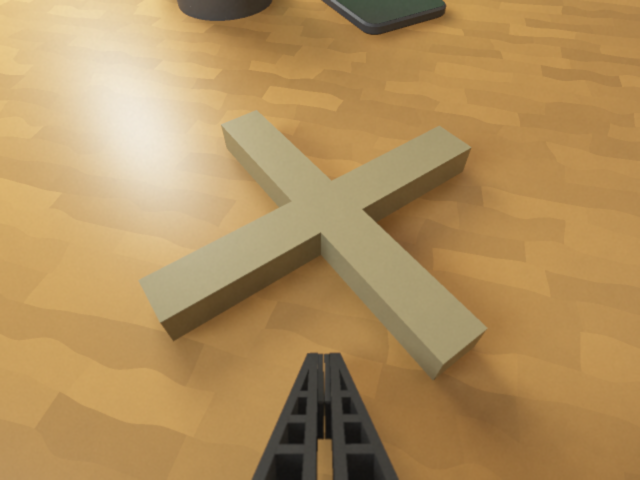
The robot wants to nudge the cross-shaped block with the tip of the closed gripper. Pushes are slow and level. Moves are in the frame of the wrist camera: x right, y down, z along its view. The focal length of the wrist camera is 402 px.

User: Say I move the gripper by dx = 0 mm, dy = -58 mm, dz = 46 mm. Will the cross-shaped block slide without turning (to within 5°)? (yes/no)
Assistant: yes
